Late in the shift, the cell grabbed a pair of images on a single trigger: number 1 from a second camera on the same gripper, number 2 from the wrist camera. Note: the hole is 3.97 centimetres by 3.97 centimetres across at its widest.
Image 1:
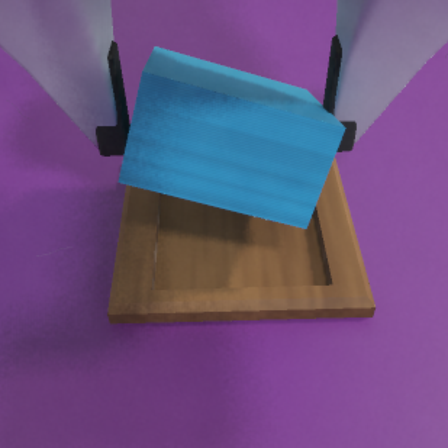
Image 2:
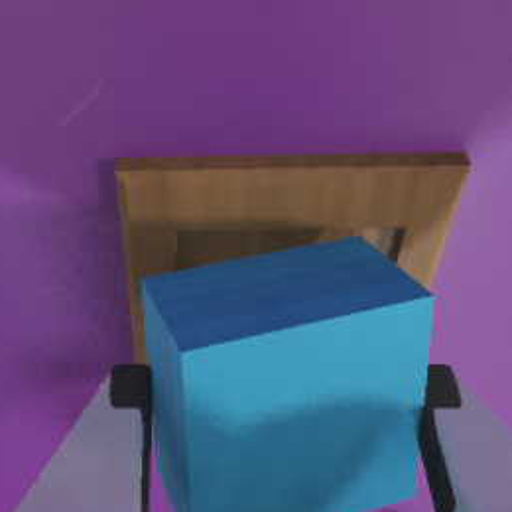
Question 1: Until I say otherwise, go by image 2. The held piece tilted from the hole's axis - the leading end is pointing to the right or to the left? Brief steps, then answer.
Leading end at [255, 353]
20 mm back along its center line: [306, 426]
If it were straight, that would be at [265, 462]
The difference has a component of 44.7 px to the right
At about 6.55 px/mm, that's 44.7 / 6.55 = 6.8 mm
Its back end leans asin(6.8 / 20) = 20° that way, so its leading end points to the left
Answer: Left
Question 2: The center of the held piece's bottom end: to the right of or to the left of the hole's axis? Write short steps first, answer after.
Leading end at [255, 353], hole at [281, 301]
Gap along the axis ≈ 13.6 mm
Pushed straight in, it lands at [250, 293]
Its miss has a component of 30.3 px to the left
Scale that way ≈ 5.31 px/mm
Offset = 30.3 / 5.31 = 5.7 mm
Answer: Left
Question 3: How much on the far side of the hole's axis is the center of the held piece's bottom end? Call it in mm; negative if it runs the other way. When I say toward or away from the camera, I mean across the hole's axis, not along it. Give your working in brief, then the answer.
Image 2: leading end at [255, 353], hole at [281, 301]
Image 1: leading end at [211, 174], hole at [237, 224]
Let g be the gap along the axis, d the offset away from image 2's camera, and s the offset to the right in image 2
s ≈ -5.7 mm
In image 2 it looks 8.6 mm out along the axis: 0.79 g + 0.61 d + 0.02 s = 8.6
In image 1 it looks 11.3 mm out along the axis: 0.72 g - 0.69 d + 0.12 s = 11.3
Solving: g = 13.5 mm, d = -3.2 mm
Answer: -3.2
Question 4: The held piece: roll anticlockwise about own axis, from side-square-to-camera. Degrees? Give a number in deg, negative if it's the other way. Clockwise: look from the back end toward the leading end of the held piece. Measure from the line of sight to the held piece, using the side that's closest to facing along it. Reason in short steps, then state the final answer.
Across its leading end, its midline runs from [149, 378] to [355, 330]
Square to the camera, that would run from [165, 418] to [345, 289]
So it's rolled about 28° clockwise
Answer: -28
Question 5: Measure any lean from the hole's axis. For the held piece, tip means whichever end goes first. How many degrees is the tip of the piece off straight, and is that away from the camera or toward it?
19°, away from the camera
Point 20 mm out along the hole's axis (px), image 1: [238, 158]
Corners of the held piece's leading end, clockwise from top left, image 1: [135, 131], [278, 169], [306, 229], [118, 182]
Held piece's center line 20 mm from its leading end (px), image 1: [236, 88]
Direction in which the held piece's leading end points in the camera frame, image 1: [-0.27, 0.87, 0.42]
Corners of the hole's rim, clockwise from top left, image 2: [175, 230], [406, 227], [370, 359], [179, 362]
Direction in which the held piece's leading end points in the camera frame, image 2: [-0.29, -0.37, 0.88]
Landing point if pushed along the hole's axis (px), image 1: [212, 217]
